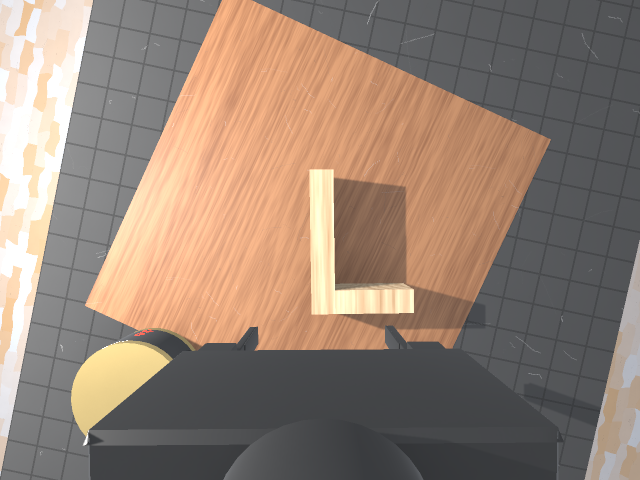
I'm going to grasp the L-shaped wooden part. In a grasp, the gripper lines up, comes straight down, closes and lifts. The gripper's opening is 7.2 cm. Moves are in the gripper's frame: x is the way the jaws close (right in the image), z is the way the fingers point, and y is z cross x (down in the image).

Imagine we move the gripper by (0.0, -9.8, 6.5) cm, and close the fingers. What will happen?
It's held firmly, and lifts cleanly.

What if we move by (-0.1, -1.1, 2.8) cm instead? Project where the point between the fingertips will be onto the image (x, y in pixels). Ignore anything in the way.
(319, 303)

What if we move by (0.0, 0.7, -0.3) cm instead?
(321, 349)

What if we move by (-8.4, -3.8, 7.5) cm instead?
(219, 257)
